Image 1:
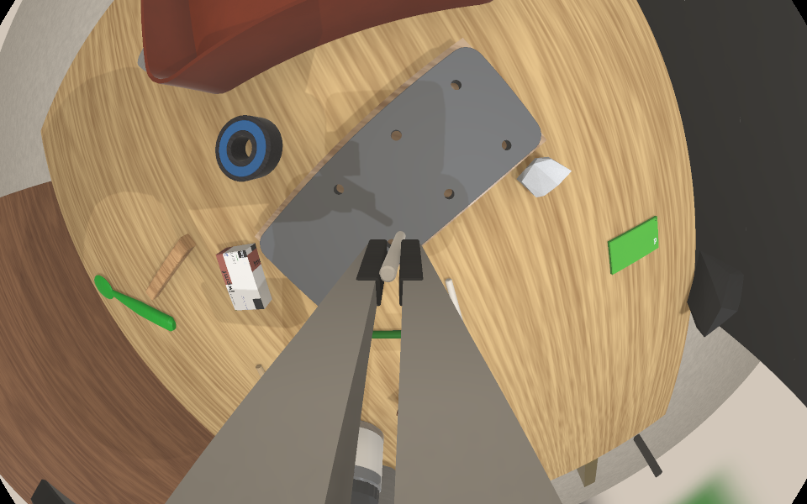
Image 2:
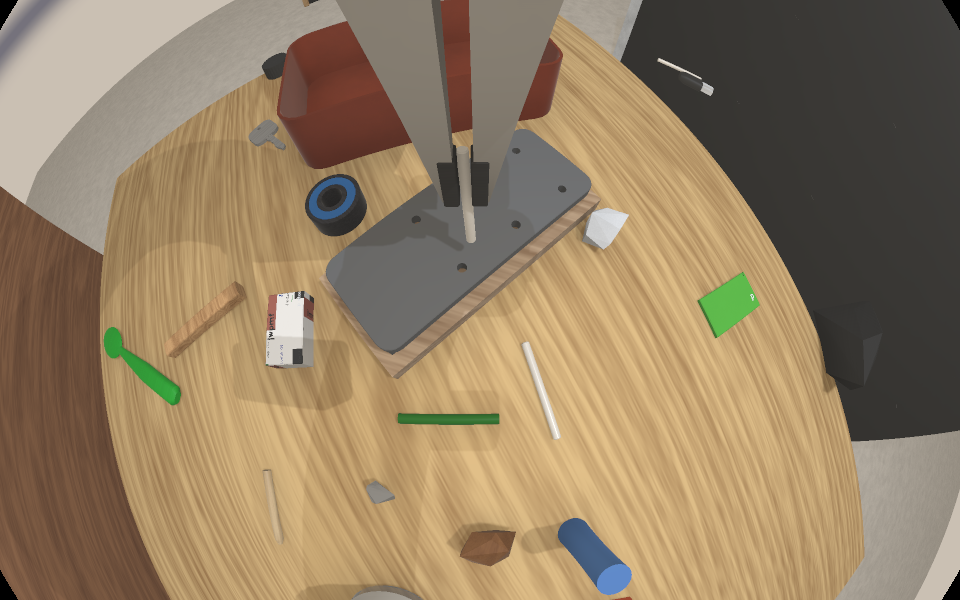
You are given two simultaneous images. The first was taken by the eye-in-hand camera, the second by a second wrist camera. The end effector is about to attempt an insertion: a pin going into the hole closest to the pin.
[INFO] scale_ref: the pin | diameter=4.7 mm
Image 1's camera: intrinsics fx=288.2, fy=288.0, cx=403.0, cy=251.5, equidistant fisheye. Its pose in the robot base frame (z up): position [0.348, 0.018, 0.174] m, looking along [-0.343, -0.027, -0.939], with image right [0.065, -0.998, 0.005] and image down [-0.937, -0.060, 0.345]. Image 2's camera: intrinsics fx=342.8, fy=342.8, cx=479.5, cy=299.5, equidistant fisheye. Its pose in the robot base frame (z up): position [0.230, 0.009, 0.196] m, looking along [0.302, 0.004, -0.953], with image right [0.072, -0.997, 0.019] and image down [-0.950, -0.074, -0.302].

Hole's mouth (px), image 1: [391, 244]
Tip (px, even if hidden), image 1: [400, 235]
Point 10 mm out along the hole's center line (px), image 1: [391, 250]
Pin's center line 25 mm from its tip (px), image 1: [396, 247]
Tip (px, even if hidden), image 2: [471, 239]
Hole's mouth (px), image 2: [461, 267]
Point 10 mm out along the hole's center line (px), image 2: [461, 259]
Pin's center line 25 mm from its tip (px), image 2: [467, 207]
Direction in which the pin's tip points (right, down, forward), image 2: [0.04, 0.41, 0.91]
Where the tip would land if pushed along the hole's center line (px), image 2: [471, 252]
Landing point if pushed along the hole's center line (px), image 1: [400, 227]
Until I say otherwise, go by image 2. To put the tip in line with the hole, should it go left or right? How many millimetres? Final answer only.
5 mm left
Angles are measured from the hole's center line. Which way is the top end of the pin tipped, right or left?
It's tipped left.
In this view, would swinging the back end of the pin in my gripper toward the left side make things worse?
Yes
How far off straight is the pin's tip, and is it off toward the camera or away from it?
7°, toward the camera
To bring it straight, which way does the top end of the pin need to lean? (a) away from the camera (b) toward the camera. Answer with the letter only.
b
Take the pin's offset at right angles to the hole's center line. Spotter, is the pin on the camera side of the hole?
No
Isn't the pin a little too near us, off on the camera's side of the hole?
No
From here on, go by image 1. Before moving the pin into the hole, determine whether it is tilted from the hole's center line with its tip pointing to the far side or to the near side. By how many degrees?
6° to the far side
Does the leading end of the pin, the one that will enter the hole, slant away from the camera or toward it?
away
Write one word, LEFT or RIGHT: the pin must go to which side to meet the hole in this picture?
LEFT
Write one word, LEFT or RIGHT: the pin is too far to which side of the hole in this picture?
RIGHT
